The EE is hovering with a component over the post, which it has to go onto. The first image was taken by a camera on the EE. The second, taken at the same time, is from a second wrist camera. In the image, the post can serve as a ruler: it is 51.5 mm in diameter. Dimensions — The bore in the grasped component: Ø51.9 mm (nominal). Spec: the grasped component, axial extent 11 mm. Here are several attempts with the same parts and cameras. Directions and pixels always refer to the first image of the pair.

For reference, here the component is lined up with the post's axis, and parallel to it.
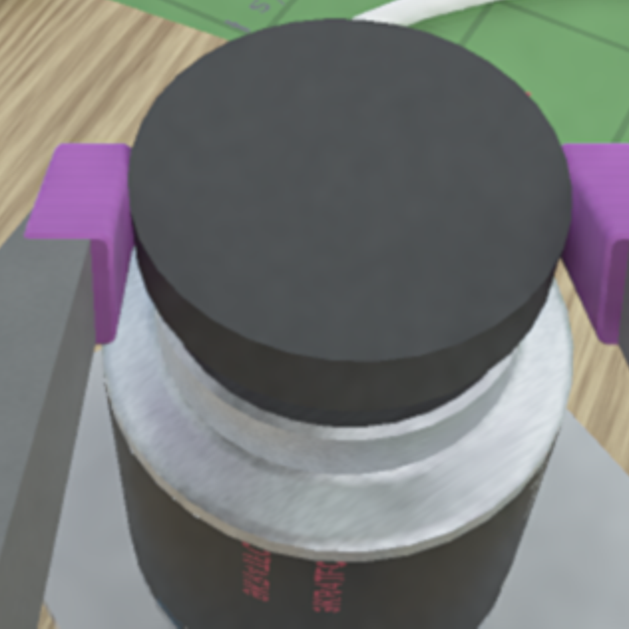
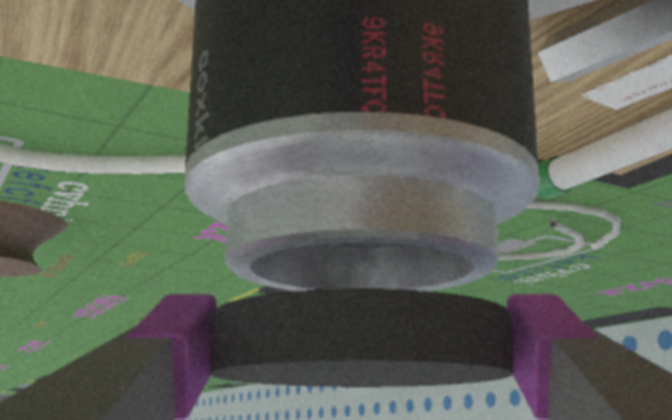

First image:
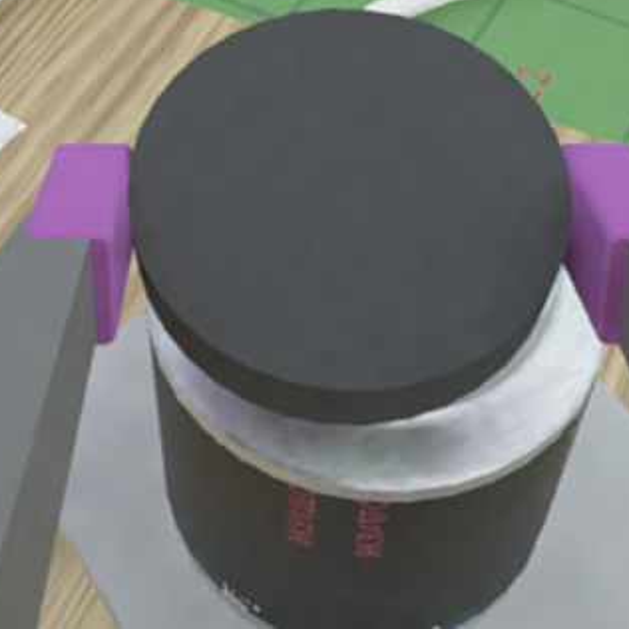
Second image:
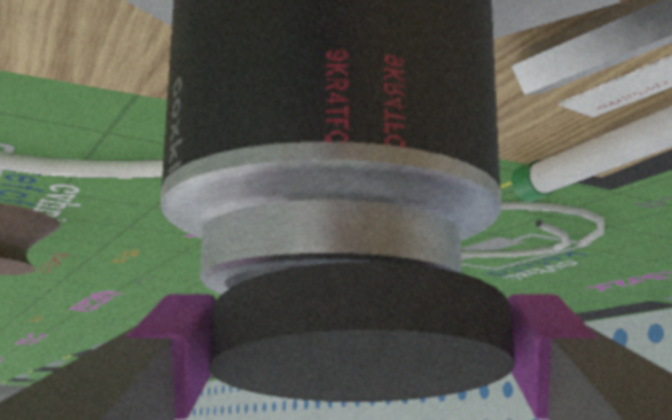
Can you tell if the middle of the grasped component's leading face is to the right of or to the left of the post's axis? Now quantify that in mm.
left, 4.9 mm
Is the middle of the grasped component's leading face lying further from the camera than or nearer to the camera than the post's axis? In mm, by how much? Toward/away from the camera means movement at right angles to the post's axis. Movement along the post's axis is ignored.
nearer, 7.7 mm
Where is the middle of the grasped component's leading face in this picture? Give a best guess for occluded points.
(344, 224)
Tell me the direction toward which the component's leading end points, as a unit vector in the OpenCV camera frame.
[0.01, 0.58, 0.81]

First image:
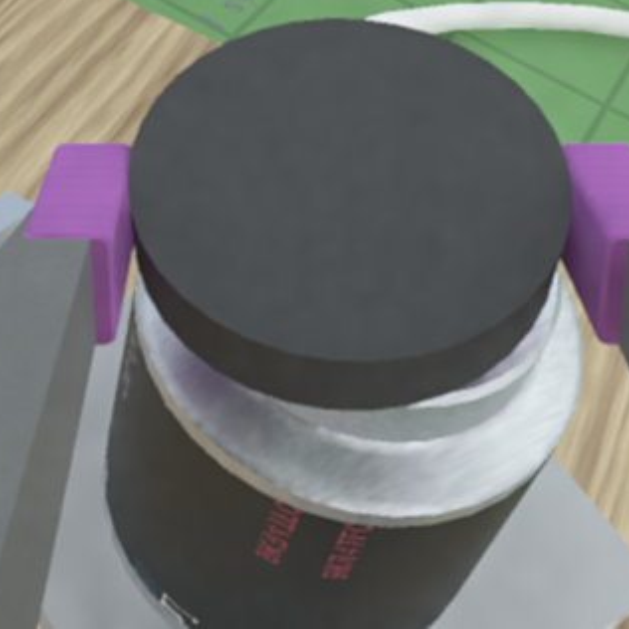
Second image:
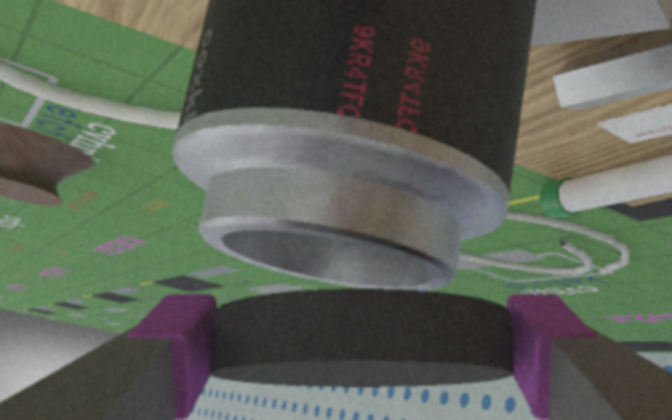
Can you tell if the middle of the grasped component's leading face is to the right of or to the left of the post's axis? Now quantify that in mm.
left, 6.3 mm
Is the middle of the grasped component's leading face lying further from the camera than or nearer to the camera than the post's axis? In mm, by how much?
nearer, 9.1 mm
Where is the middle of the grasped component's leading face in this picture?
(344, 223)
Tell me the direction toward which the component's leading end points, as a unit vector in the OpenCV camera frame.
[0.00, 0.69, 0.72]

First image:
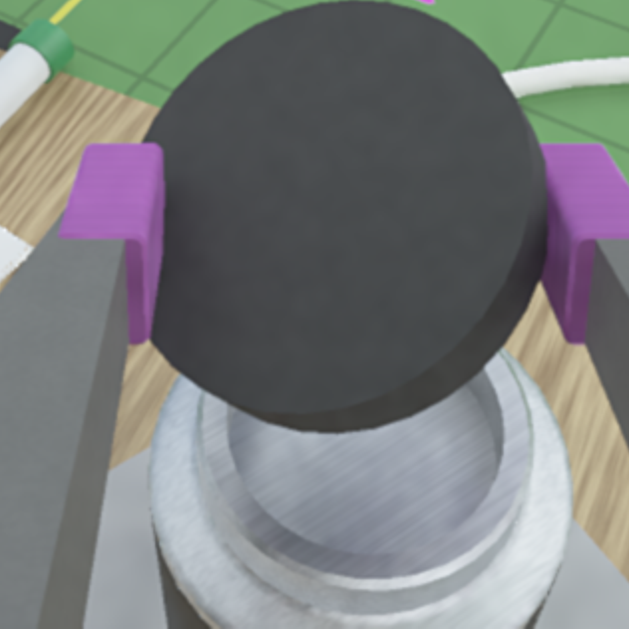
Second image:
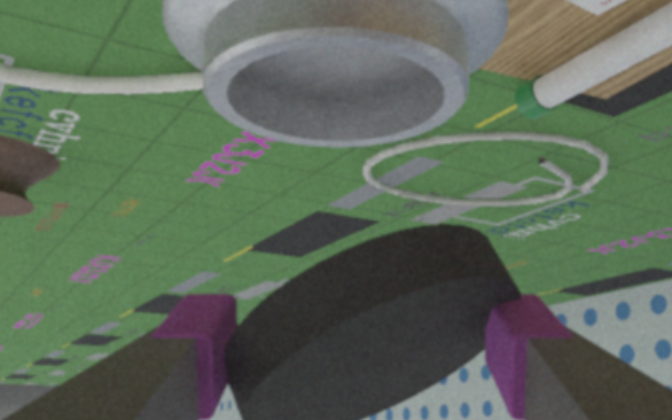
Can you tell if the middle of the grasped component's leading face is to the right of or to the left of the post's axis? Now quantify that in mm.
left, 5.6 mm
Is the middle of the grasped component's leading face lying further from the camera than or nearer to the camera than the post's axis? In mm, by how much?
further, 5.2 mm
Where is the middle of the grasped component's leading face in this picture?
(343, 223)
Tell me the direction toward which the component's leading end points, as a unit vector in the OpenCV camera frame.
[0.41, 0.44, 0.80]
